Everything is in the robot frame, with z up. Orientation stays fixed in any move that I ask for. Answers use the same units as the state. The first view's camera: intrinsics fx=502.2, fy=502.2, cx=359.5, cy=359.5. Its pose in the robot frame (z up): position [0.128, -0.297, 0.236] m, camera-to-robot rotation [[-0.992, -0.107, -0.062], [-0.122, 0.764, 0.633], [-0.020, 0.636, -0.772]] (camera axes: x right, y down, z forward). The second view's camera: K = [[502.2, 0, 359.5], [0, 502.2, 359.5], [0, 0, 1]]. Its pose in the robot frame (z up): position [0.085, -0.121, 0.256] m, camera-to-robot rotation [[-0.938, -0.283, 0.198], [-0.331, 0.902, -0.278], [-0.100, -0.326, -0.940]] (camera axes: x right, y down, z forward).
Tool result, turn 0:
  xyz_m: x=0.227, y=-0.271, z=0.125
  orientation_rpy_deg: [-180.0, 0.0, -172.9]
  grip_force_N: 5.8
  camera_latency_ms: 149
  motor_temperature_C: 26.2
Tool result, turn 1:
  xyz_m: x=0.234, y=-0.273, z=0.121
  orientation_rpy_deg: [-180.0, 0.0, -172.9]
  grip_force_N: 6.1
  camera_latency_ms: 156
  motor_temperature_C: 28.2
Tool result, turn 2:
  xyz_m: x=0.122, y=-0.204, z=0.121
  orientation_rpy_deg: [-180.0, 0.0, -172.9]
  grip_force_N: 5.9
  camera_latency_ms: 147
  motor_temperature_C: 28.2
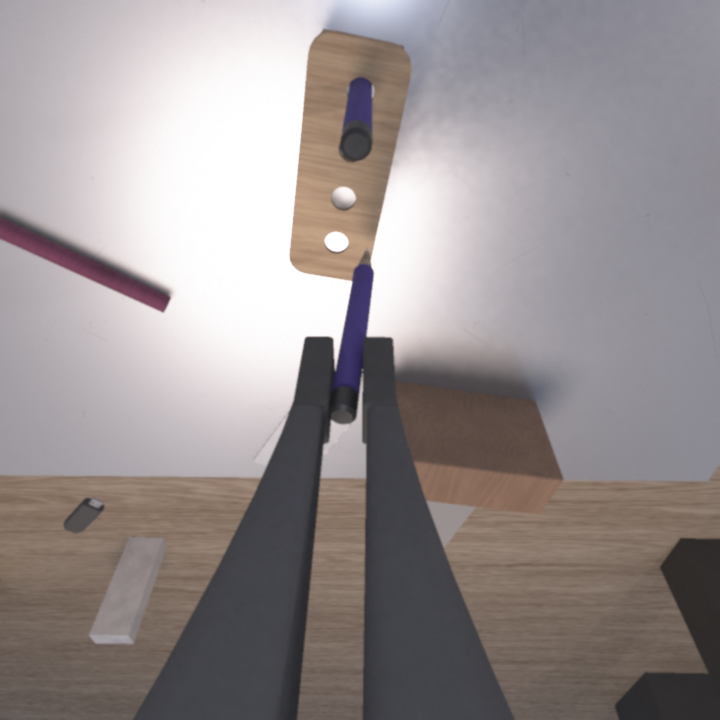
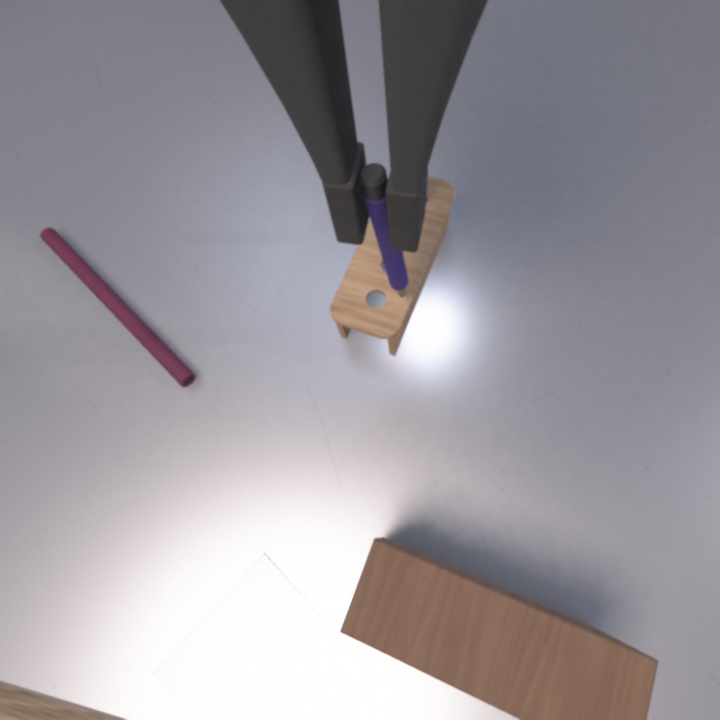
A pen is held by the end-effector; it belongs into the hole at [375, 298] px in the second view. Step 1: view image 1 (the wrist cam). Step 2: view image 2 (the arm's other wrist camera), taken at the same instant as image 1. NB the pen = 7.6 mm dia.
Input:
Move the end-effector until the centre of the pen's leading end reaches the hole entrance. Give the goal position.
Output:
x=0.134, y=-0.202, z=0.118
